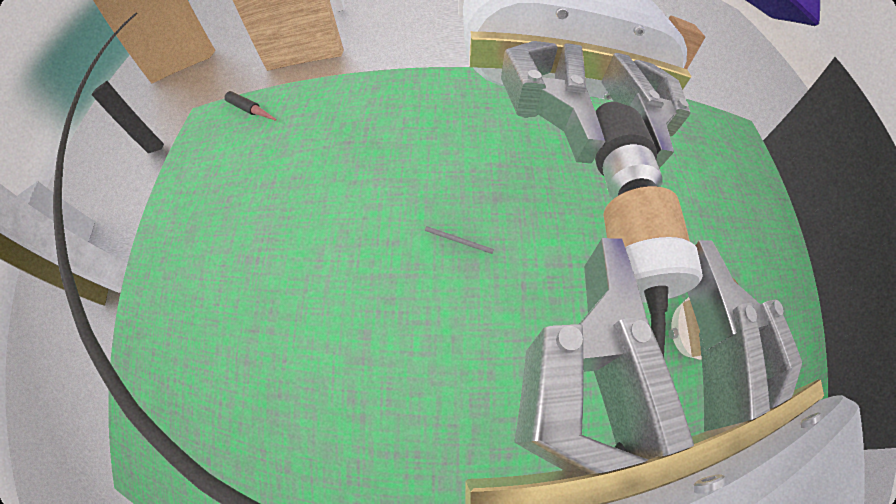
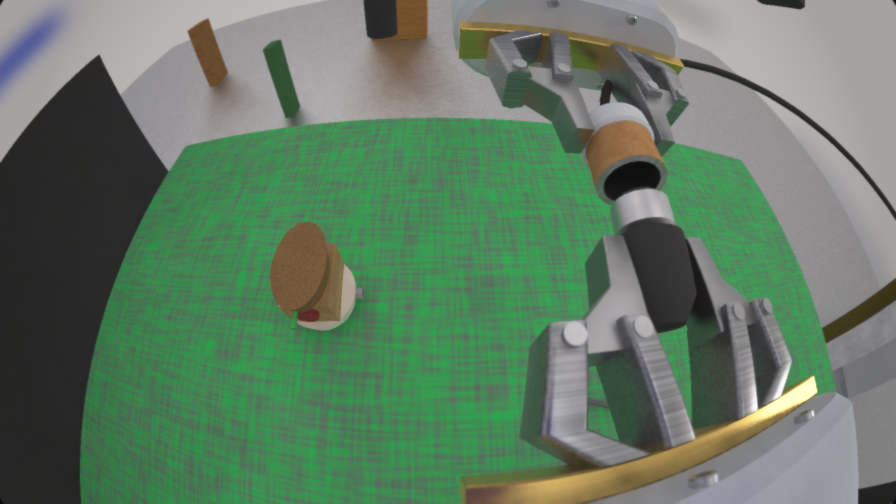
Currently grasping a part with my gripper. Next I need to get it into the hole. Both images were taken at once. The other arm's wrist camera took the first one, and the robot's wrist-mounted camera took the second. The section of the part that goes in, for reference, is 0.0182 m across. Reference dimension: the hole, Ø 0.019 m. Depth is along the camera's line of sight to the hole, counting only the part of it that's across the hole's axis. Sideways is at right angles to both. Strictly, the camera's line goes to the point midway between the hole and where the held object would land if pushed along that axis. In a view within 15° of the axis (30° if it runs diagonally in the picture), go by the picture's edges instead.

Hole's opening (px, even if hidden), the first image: [641, 210]
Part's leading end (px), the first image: [637, 192]
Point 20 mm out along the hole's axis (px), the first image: [627, 157]
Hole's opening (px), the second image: [632, 183]
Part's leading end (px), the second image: [637, 199]
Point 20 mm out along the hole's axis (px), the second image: [650, 239]
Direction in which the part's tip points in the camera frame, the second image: [0.08, -0.91, 0.42]
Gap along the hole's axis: 6.4 mm
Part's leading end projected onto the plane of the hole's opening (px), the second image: [631, 183]
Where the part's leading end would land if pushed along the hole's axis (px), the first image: [642, 210]

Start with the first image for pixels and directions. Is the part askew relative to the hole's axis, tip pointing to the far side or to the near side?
Near side

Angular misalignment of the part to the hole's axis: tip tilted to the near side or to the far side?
Near side

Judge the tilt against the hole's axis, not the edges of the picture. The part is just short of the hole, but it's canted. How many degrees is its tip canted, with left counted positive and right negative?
-2°

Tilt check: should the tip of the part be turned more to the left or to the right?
left

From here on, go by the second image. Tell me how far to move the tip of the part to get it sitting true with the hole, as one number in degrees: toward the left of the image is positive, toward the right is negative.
4°

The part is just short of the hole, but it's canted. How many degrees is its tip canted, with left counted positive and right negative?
-4°
